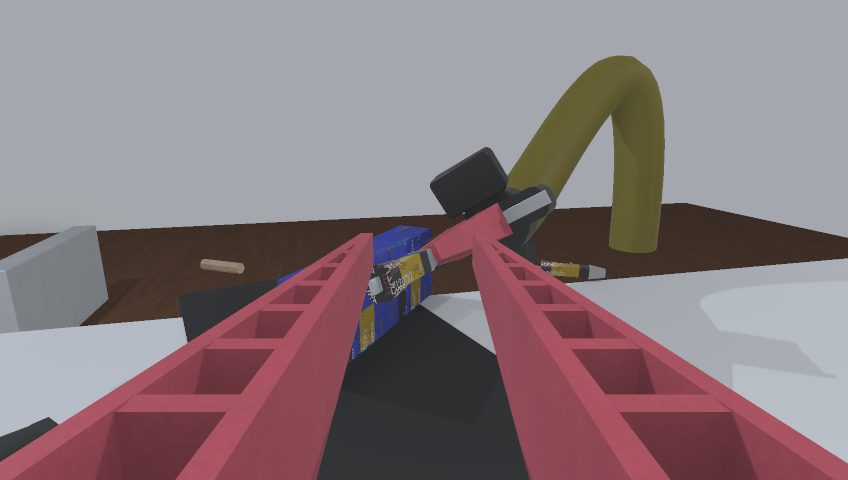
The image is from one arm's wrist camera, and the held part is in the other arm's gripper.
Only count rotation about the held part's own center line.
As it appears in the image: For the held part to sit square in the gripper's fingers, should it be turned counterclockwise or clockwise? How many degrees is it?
counterclockwise, 12.5°
